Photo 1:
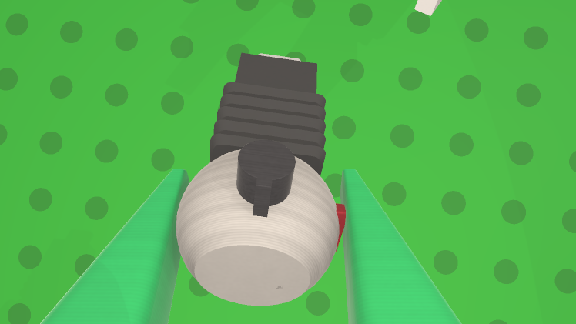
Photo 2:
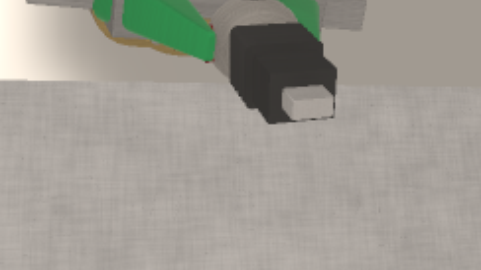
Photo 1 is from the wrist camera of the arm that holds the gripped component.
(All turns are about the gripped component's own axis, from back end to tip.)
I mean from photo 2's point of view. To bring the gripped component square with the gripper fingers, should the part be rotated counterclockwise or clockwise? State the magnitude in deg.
Clockwise, 8°

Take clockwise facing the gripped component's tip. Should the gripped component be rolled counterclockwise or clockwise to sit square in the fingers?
Clockwise
